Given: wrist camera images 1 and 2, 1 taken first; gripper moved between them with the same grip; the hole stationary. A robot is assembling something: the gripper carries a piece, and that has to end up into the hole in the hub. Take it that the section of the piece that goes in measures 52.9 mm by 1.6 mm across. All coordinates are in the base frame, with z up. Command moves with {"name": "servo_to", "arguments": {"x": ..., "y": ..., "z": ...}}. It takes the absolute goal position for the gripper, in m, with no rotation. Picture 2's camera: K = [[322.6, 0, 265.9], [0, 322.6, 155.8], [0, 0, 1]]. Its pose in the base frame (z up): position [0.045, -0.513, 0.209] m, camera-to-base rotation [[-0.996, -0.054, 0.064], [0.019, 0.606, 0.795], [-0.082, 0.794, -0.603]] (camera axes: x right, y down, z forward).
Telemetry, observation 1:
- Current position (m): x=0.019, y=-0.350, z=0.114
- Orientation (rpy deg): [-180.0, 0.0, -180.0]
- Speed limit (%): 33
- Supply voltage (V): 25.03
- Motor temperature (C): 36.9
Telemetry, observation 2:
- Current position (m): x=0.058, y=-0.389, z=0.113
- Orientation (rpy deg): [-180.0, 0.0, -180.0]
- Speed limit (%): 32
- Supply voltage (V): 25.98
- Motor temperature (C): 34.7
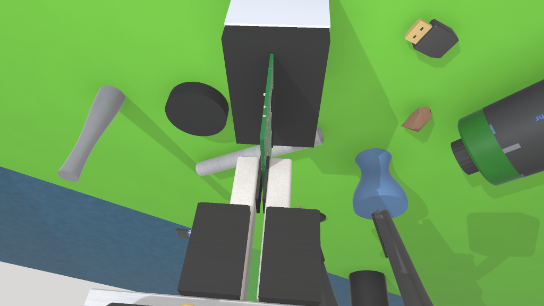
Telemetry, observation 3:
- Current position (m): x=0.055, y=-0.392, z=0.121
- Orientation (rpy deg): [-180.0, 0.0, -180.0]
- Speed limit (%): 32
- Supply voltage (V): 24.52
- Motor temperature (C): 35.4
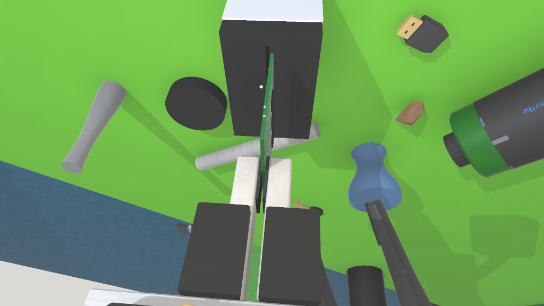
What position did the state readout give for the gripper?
x=0.055, y=-0.392, z=0.121
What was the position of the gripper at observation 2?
x=0.058, y=-0.389, z=0.113
